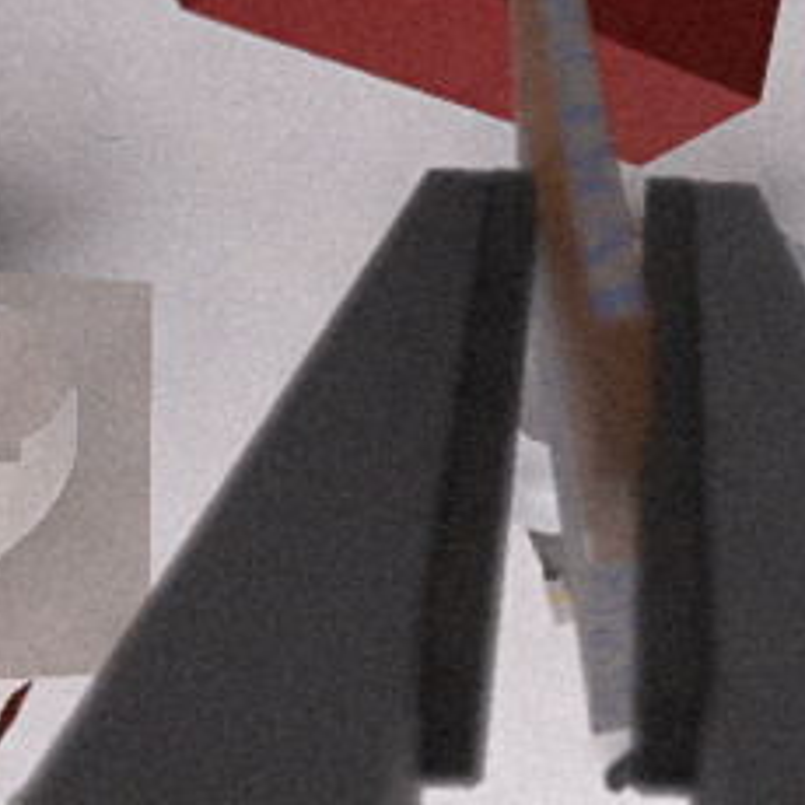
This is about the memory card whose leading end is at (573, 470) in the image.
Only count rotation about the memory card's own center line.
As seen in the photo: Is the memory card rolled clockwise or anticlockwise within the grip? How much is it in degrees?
anticlockwise, 12 degrees
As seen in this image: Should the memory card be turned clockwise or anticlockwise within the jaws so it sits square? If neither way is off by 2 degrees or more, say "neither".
clockwise
